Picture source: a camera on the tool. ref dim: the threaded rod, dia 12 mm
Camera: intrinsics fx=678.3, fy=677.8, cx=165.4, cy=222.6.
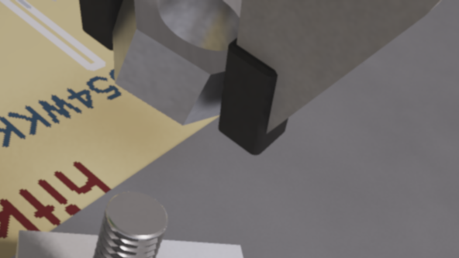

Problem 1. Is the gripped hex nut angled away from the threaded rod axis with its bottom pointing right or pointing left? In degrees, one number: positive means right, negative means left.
-7

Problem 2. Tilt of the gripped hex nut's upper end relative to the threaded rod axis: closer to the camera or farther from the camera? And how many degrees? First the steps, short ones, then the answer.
Bottom at (175, 71)
10 mm back along its center line: (200, 18)
If it were straight, that would be at (193, 11)
The difference has a component of 3.7 px closer to the camera
At about 3.62 px/mm, that's 3.7 / 3.62 = 1.0 mm
Its upper end leans asin(1.0 / 10) = 6° that way, so its bottom points farther from the camera
Answer: 6 deg closer

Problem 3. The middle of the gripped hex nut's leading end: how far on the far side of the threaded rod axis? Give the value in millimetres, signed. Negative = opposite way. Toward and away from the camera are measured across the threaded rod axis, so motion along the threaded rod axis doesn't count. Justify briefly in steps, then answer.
Bottom at (175, 71), threaded rod at (137, 213)
Gap along the axis ≈ 32.0 mm
Pushed straight on, it lands at (132, 216)
Its miss has a component of 4.1 px closer to the camera
Scale that way ≈ 3.91 px/mm
Offset = 4.1 / 3.91 = 1.0 mm
Answer: -1.0
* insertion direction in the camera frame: [-0.23, 0.66, 0.71]
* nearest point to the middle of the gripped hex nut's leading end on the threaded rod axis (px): (180, 68)
